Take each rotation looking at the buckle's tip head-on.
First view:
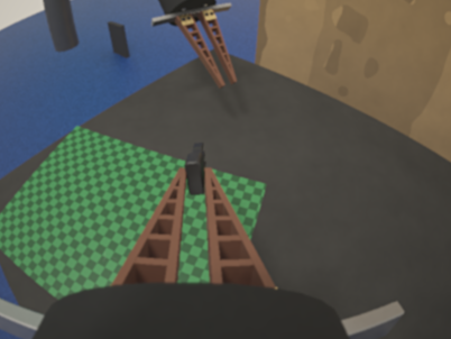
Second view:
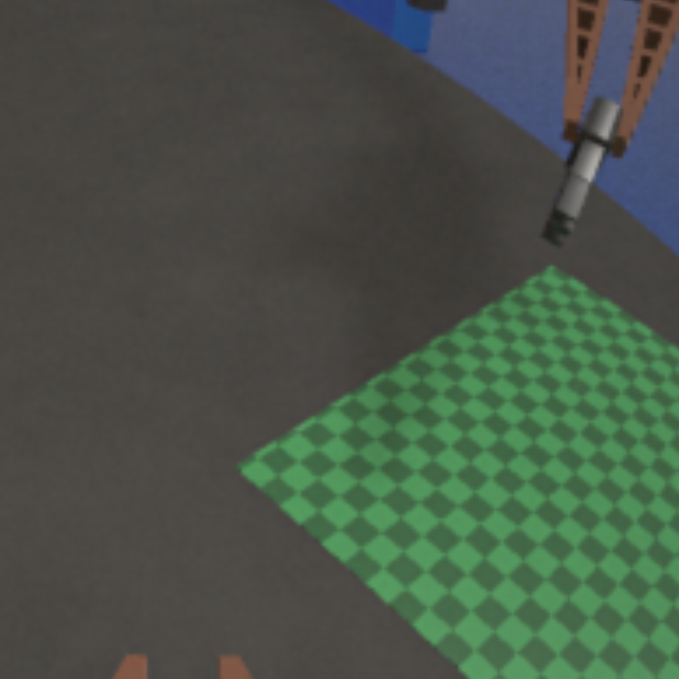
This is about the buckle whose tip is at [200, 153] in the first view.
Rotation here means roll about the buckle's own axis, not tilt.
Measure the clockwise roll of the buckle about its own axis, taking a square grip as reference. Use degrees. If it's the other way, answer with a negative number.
9.1
